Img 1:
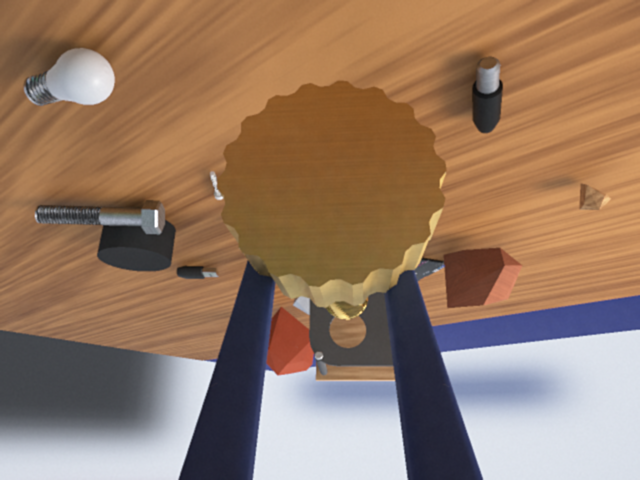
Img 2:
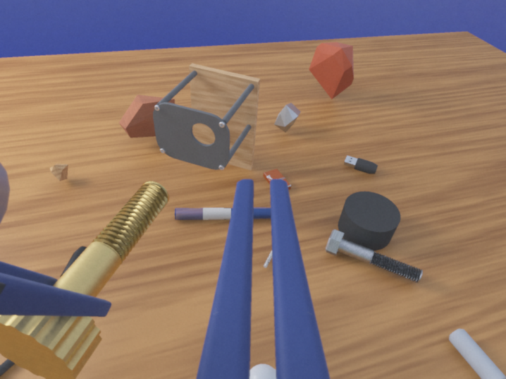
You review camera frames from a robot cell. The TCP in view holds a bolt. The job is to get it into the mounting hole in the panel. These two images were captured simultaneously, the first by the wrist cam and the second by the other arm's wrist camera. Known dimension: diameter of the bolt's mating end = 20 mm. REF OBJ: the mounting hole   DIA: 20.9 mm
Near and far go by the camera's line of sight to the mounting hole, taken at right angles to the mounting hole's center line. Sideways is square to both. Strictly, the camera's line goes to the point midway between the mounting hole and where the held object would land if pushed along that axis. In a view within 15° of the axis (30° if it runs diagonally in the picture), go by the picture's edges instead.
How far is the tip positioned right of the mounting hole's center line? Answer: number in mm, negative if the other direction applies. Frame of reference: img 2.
+0.1
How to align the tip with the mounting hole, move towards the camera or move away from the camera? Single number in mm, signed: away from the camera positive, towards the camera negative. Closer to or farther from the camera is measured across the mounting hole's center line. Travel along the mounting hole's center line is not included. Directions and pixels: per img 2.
+2.3
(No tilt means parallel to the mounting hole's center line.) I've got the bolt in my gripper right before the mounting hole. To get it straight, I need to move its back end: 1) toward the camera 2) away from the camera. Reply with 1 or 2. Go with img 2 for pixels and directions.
2
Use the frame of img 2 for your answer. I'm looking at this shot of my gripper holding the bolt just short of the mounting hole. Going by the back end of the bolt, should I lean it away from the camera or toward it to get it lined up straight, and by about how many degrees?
Away from the camera, 3°
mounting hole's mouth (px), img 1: (347, 329)
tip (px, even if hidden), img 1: (345, 296)
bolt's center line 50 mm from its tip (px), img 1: (340, 262)
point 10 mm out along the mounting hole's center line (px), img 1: (347, 325)
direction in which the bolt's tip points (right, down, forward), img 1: [0.08, 0.36, 0.93]
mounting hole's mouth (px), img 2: (202, 135)
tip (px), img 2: (156, 192)
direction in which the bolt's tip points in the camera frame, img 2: [0.31, -0.60, 0.74]
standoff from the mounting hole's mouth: 72.9 mm
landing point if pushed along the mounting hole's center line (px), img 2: (204, 133)
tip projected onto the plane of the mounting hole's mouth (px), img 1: (345, 332)
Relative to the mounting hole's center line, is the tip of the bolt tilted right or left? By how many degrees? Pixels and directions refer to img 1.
right, 2 degrees
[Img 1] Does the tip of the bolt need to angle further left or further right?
Further left
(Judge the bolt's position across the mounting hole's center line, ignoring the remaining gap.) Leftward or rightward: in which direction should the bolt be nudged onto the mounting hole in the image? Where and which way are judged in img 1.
Rightward
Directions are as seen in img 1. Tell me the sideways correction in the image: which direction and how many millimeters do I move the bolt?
Right, 1.3 mm
